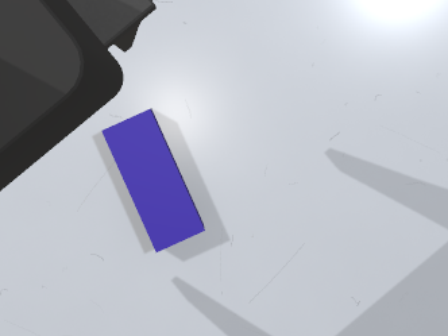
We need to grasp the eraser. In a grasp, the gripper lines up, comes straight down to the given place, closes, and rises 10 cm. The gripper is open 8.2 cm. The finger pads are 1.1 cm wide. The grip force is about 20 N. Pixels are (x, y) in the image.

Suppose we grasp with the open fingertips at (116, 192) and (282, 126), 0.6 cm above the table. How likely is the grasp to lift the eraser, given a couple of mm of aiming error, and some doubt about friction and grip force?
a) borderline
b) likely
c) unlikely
b
